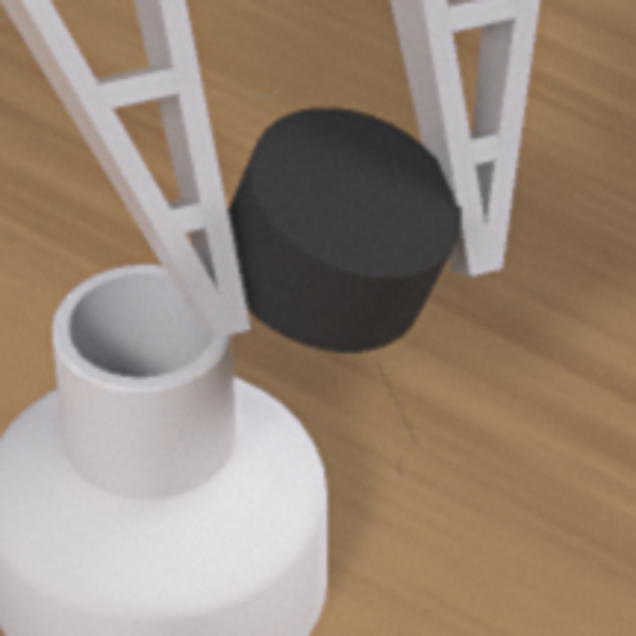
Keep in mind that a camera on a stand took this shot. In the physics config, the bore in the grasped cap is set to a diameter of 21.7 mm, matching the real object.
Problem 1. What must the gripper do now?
Tilt the grasped cap's rear end 18° left and 5° away from the camera, pivoting on its leading end. Shift the grasped cap 20.9 mm left and 1.3 mm toward the camera. Then guide it straight on.

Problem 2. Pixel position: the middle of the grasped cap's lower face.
(320, 269)

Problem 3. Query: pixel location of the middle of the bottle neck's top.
(142, 325)

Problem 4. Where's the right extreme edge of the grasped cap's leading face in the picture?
(423, 288)

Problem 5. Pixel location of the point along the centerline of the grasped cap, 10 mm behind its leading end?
(347, 212)

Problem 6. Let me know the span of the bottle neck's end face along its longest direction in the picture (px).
172

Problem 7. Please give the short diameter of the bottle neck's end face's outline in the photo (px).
121

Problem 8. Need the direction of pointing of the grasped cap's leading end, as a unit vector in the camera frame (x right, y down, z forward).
[-0.34, 0.55, 0.77]

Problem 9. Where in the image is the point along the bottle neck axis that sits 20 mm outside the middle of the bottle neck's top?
(133, 197)

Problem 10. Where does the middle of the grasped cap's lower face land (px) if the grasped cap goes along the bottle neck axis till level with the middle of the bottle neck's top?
(321, 311)

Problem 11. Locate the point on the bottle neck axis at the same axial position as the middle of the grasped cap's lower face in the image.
(139, 283)

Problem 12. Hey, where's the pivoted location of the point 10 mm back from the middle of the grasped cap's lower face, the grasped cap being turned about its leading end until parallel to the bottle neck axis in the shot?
(319, 205)

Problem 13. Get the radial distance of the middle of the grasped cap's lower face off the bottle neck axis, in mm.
20.9
